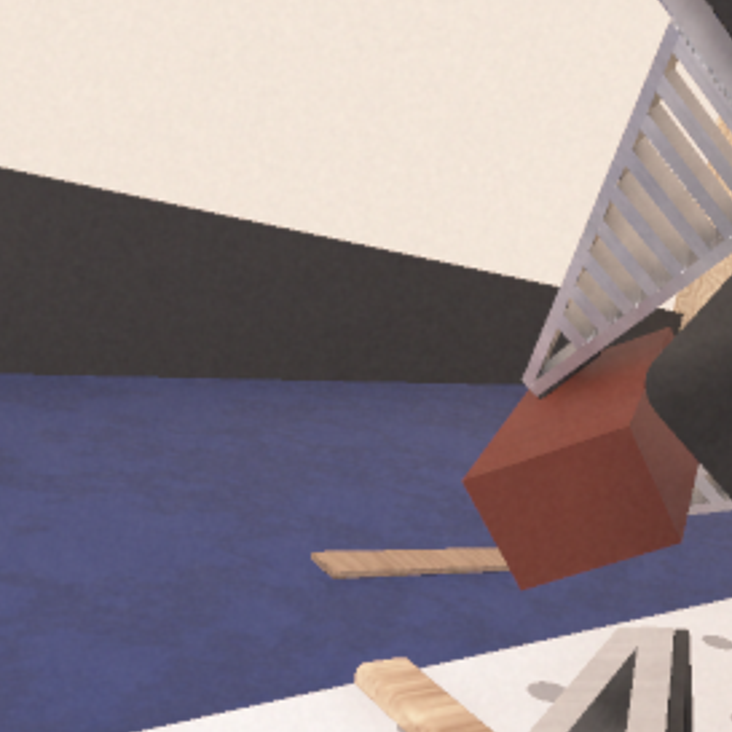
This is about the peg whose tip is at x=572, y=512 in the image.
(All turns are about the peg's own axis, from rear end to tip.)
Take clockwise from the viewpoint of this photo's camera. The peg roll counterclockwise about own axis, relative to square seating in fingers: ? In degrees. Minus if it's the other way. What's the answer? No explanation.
-17

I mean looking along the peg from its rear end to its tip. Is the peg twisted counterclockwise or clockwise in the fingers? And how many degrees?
17° counterclockwise

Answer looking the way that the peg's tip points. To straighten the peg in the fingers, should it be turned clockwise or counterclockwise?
Clockwise

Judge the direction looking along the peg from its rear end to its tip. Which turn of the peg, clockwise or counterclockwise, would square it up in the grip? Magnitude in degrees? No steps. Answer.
17° clockwise
